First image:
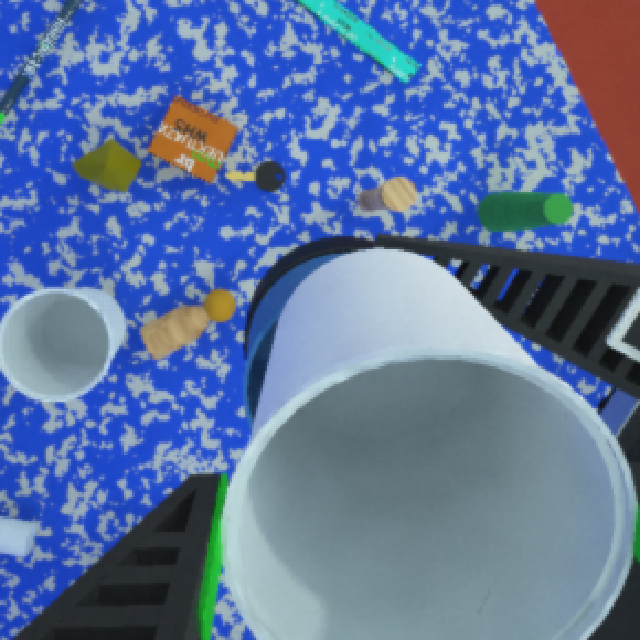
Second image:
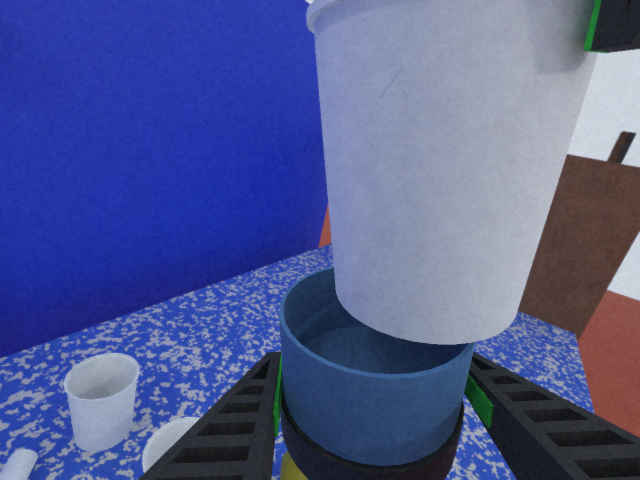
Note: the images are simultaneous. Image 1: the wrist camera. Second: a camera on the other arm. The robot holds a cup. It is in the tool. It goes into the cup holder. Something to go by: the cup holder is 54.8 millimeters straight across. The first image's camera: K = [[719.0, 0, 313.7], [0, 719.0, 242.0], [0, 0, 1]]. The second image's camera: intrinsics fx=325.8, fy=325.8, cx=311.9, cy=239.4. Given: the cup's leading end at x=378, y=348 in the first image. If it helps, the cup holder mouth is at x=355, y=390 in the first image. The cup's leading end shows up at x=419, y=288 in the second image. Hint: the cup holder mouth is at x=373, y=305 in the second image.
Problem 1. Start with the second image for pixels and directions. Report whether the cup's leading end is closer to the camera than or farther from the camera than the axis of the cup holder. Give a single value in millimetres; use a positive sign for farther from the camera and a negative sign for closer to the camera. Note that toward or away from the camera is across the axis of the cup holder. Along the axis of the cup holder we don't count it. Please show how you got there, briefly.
The second image: leading end at x=419, y=288, cup holder at x=373, y=305
The first image: leading end at x=378, y=348, cup holder at x=355, y=390
Let g be the gap along the axis, d the offset away from the second image's camera, and s the offset to the right in the second image
s ≈ 12.9 mm
In the second image it looks 6.8 mm out along the axis: 0.84 g + 0.55 d - 0.04 s = 6.8
In the first image it looks -8.4 mm out along the axis: 0.43 g - 0.76 d - 0.49 s = -8.4
Solving: g = 5.0 mm, d = 5.6 mm
=> 5.6
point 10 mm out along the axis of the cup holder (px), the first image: x=359, y=408
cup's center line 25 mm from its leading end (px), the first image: x=391, y=396
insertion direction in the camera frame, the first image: [-0.04, -0.23, 0.97]
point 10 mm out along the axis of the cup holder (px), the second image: x=375, y=276
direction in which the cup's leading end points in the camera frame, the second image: [0.04, 0.93, 0.38]
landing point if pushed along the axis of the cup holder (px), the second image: x=417, y=302
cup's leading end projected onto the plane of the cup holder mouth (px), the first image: x=376, y=341
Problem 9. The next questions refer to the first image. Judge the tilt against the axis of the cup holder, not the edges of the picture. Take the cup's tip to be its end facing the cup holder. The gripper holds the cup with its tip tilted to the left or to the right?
The tip is tilted to the right.
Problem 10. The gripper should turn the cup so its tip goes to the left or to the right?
So the tip goes to the left.
